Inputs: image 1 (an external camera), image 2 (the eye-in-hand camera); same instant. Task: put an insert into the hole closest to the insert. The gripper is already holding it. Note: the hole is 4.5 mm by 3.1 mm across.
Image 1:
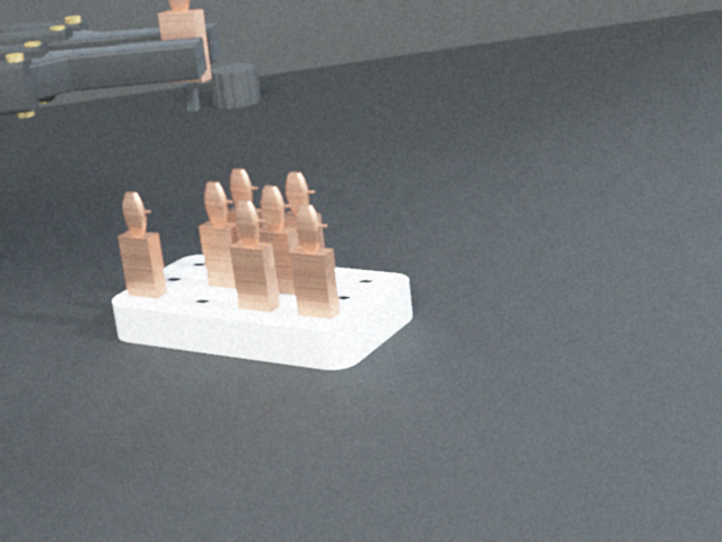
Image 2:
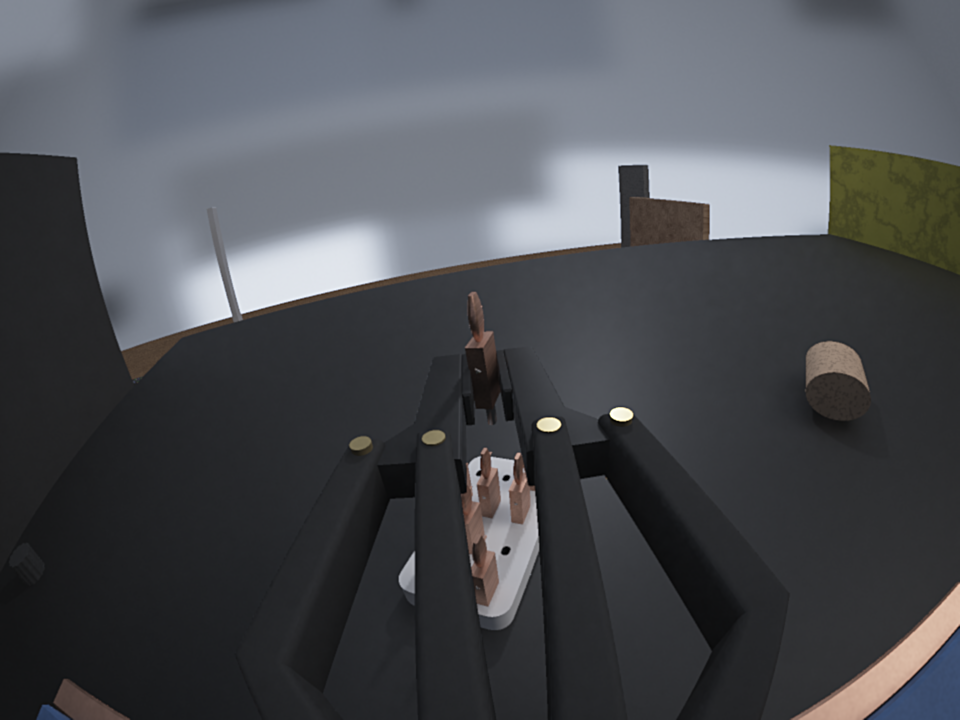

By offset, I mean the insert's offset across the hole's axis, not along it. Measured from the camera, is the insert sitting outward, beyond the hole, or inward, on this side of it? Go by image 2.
Outward

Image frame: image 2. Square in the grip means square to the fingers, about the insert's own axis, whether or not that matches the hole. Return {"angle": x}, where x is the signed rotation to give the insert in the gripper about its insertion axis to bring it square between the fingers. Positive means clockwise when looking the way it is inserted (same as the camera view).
{"angle": -18}

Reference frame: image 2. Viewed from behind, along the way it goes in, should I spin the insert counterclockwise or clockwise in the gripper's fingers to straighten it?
counterclockwise

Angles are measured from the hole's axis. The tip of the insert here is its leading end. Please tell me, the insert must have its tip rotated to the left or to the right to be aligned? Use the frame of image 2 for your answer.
To the left.

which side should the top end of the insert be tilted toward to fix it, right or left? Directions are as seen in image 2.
right

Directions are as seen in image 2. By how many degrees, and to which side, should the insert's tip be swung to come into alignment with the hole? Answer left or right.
3 degrees, left
